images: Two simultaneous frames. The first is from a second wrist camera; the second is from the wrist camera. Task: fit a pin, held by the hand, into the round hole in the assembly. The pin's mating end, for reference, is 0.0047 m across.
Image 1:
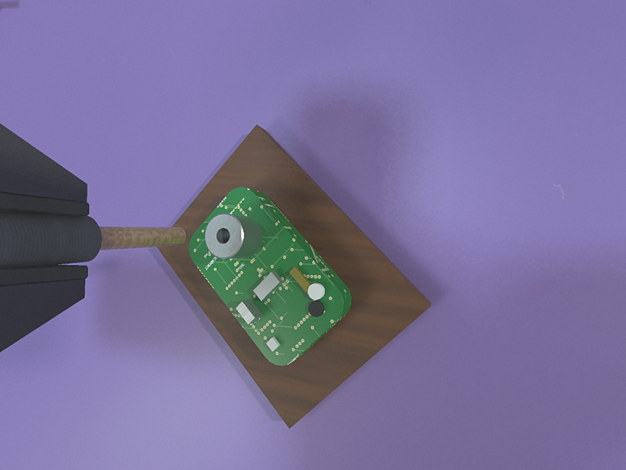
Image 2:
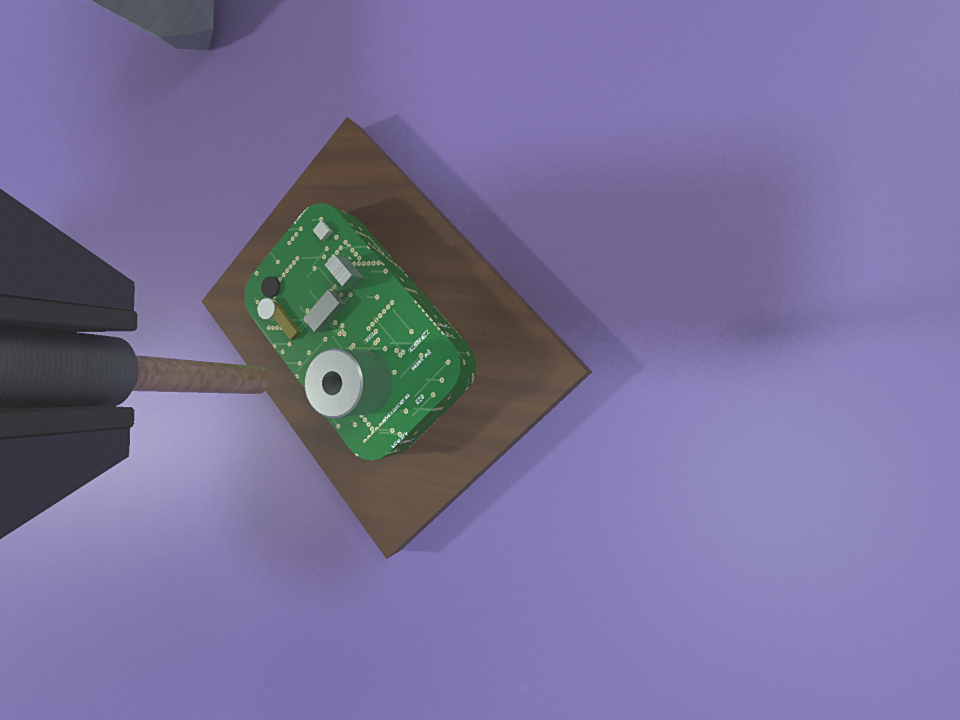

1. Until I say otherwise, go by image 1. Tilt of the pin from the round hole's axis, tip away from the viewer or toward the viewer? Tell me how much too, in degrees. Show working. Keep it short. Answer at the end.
Tip at (179, 236)
30 mm back along its center line: (61, 239)
If it were straight, that would be at (62, 231)
The difference has a component of 0.0 px away from the viewer
At about 3.82 px/mm, that's 0.0 / 3.82 = 0.0 mm
Its back end leans asin(0.0 / 30) = 0° that way
=> 0 deg
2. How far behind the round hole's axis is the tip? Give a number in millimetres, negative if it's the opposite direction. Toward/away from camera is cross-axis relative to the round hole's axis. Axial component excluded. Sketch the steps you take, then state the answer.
Image 1: tip at (179, 236), round hole at (223, 235)
Image 2: tip at (259, 380), round hole at (332, 383)
Let g be the gap along the axis, d the offset away from image 1's camera, and s the offset downward in image 1
s ≈ 0.7 mm
In image 1 it looks 11.0 mm out along the axis: 0.57 g + 0.82 d = 11.0
In image 2 it looks 11.9 mm out along the axis: 0.59 g - 0.81 d - 0.06 s = 11.9
Solving: g = 19.8 mm, d = -0.3 mm
=> -0.3
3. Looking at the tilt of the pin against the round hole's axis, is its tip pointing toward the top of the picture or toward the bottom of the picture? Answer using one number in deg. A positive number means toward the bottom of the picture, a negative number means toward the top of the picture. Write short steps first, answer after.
Tip at (179, 236)
30 mm back along its center line: (61, 239)
If it were straight, that would be at (62, 231)
The difference has a component of 7.6 px toward the bottom of the picture
At about 5.56 px/mm, that's 7.6 / 5.56 = 1.4 mm
Its back end leans asin(1.4 / 30) = 3° that way, so its tip points toward the top of the picture
=> -3
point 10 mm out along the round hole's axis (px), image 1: (202, 234)
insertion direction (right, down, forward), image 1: [0.36, 0.03, 0.93]
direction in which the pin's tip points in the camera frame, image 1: [0.36, -0.01, 0.93]
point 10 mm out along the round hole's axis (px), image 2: (299, 383)
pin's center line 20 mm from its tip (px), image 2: (152, 374)
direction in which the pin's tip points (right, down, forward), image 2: [0.35, 0.08, 0.93]
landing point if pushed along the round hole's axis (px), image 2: (330, 379)
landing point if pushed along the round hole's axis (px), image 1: (224, 238)
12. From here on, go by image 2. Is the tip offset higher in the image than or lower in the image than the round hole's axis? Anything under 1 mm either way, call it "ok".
ok
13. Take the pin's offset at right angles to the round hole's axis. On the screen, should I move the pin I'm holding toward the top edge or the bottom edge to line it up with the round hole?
bottom
